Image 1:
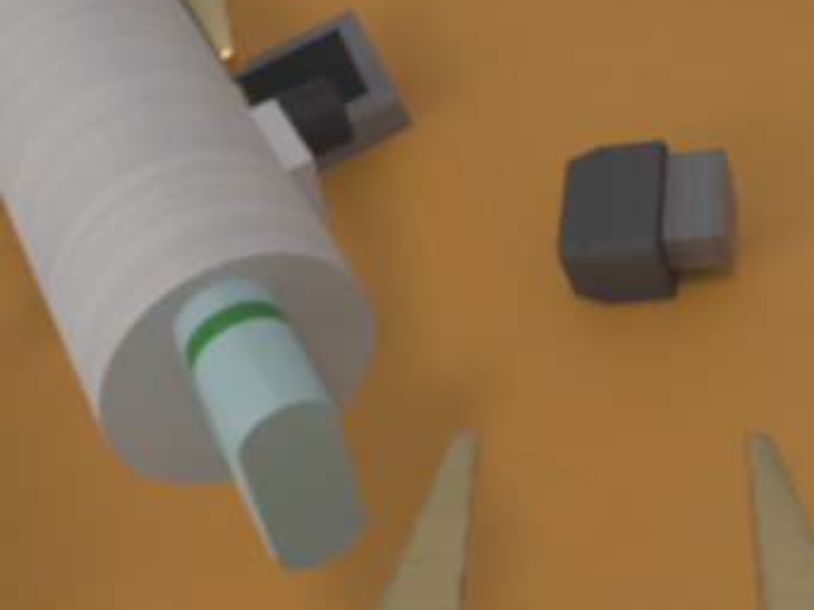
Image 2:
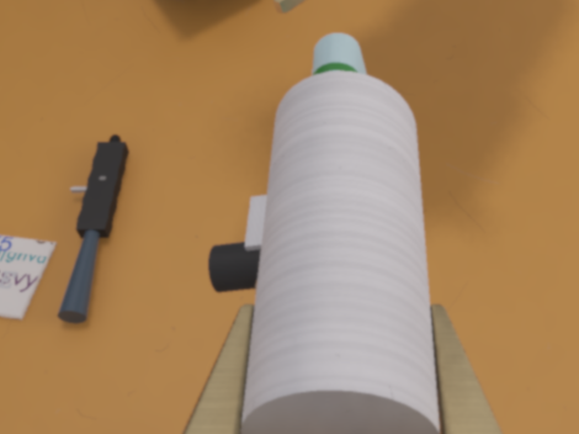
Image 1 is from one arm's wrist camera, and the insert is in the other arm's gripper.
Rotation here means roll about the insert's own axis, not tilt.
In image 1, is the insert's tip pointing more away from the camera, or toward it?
Toward
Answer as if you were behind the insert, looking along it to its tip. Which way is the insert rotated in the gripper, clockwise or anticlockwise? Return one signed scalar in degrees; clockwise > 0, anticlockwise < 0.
-12
